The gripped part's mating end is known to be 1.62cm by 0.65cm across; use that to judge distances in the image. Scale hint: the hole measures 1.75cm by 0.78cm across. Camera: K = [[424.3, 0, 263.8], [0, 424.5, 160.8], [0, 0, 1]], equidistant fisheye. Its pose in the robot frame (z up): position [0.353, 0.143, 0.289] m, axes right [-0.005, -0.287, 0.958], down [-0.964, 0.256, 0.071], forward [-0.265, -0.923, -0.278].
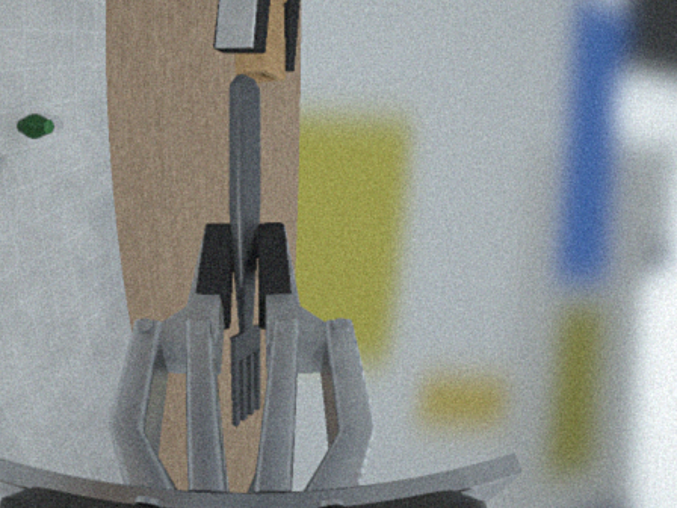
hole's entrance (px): [261, 77]
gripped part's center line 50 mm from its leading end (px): [245, 212]
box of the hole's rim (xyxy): [246, 73, 274, 80]
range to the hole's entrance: 17.5 cm
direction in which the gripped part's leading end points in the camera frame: [0.00, -1.00, 0.08]
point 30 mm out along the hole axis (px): [262, 150]
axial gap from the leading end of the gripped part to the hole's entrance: 3.0 mm
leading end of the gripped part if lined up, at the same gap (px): [261, 84]
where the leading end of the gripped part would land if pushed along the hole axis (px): [245, 69]
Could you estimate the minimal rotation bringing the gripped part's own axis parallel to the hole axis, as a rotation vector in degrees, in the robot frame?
[0, -1, 4]
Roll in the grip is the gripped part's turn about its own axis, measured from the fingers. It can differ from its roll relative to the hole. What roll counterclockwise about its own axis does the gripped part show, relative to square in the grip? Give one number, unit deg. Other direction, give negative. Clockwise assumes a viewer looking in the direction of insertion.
30.3
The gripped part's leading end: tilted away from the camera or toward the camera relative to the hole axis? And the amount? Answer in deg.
away, 4.4°
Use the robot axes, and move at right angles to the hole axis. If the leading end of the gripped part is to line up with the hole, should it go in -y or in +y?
-y
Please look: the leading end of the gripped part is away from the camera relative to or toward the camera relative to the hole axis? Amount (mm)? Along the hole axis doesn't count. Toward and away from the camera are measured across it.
Unclear from this view: probably between 24.0 mm toward and 10.0 mm toward. I'd look again from closer, or from another side.
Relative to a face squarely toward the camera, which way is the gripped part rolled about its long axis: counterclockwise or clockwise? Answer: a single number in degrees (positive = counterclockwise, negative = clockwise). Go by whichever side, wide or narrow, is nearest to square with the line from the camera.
31.8
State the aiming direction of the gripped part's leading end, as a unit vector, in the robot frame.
[0.94, -0.33, -0.10]
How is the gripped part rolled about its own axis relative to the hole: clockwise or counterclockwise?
counterclockwise
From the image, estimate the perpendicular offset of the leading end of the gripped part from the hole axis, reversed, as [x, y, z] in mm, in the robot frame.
[-3.9, -15.2, 1.6]
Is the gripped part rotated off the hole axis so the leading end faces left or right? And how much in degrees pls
right, 0.6°
